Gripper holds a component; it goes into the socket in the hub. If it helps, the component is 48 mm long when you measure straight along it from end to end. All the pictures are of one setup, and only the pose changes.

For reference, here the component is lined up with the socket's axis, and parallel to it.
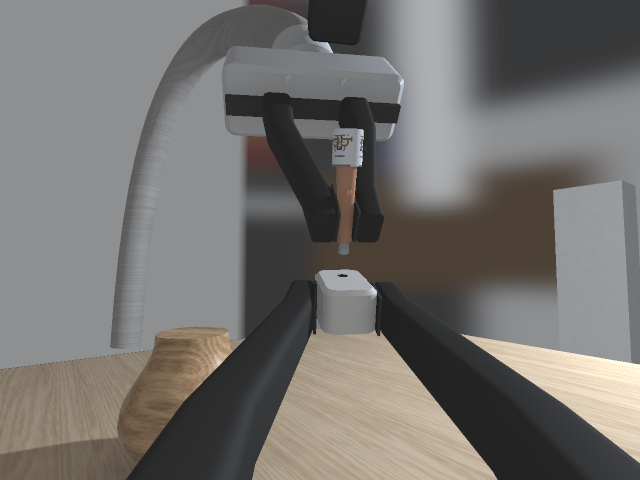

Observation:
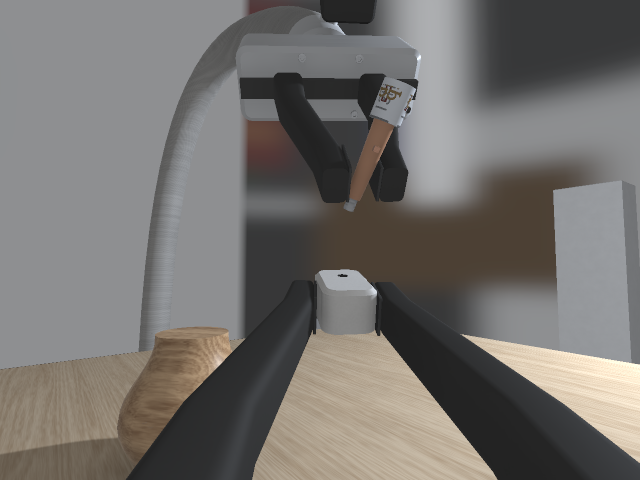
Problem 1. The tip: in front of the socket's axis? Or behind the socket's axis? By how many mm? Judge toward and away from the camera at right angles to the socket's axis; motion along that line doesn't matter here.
in front, 2.9 mm
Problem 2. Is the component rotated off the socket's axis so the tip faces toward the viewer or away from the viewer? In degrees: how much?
away, 7.1°
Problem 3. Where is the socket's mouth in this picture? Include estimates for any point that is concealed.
(342, 275)
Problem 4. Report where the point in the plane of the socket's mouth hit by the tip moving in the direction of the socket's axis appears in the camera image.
(345, 277)

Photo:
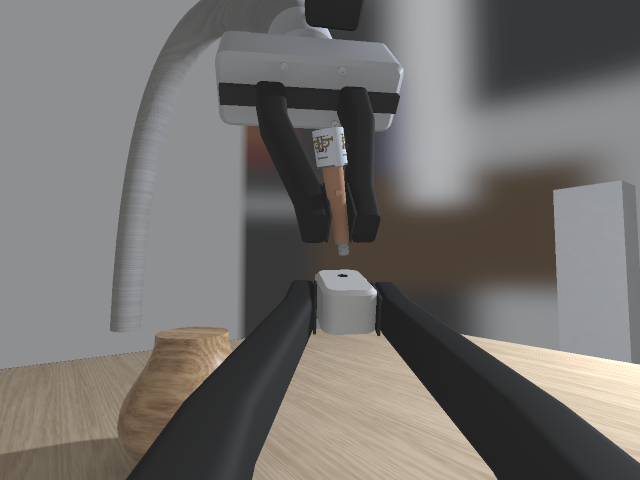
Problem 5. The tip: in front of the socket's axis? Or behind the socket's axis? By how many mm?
in front, 2.1 mm
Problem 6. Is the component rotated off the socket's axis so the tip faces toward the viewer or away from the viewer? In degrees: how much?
away, 2.6°
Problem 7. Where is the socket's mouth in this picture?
(342, 275)
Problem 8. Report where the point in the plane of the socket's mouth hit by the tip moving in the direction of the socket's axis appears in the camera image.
(343, 277)

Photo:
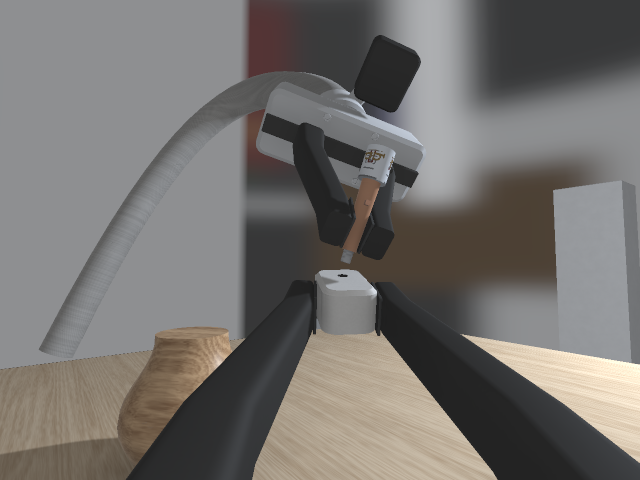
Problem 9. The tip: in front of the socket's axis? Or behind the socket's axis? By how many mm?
in front, 1.3 mm
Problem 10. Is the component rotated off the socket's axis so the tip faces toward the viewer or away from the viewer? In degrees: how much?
toward, 14.2°
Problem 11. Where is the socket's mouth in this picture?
(342, 275)
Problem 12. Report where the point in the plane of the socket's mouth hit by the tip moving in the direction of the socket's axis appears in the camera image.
(344, 276)

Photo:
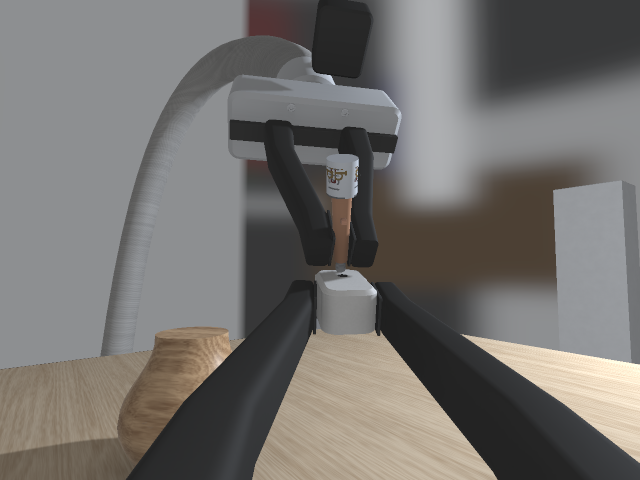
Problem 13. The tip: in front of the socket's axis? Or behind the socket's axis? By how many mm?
behind, 6.2 mm
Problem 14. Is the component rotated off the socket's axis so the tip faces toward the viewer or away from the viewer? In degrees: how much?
away, 18.3°
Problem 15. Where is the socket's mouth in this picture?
(342, 275)
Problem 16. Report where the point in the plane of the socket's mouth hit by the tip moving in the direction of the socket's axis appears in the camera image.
(340, 271)

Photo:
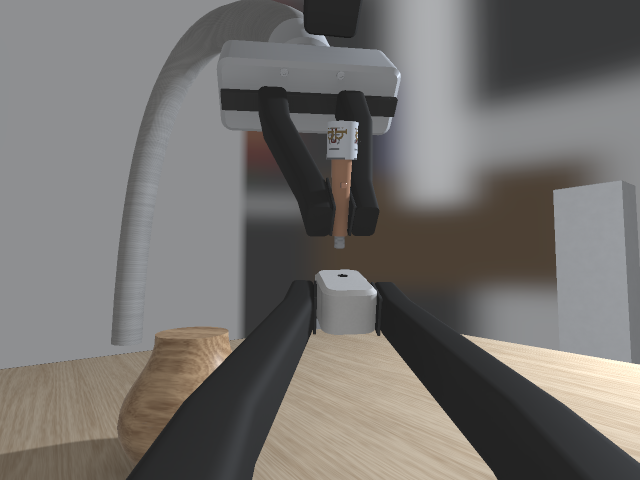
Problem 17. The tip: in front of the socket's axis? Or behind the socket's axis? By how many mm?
in front, 0.4 mm
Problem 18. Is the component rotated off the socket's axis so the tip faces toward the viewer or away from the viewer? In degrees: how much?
away, 0.6°
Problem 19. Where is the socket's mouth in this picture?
(342, 275)
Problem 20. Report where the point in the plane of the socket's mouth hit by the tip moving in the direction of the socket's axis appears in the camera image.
(338, 275)

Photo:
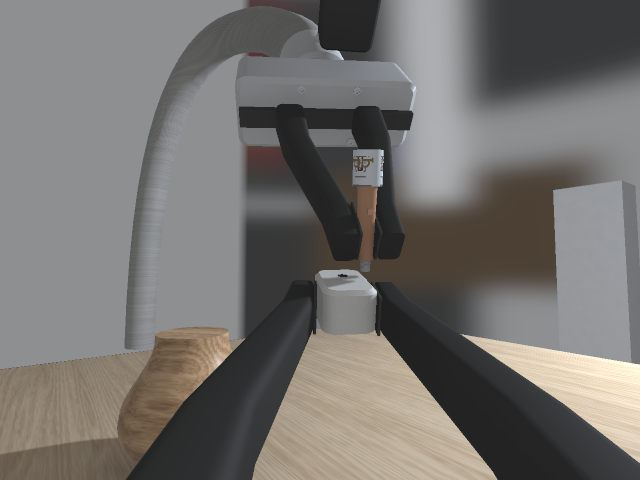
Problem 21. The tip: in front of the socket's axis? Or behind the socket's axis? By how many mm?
behind, 1.9 mm
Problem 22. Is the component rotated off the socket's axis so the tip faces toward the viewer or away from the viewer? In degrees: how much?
away, 1.3°
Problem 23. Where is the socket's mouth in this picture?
(342, 275)
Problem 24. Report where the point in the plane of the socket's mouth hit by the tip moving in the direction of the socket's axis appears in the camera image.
(364, 275)

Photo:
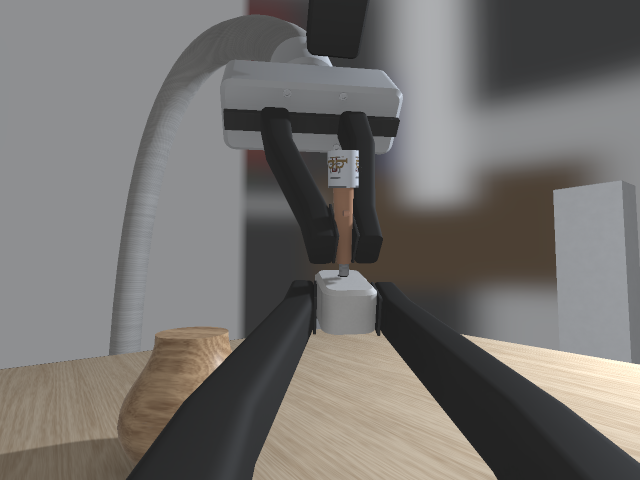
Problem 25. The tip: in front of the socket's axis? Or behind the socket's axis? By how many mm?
in front, 3.0 mm
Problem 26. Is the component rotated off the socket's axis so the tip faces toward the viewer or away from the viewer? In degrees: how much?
toward, 0.7°
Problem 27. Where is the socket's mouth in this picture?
(342, 275)
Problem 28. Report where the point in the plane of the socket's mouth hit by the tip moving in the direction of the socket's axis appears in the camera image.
(343, 277)
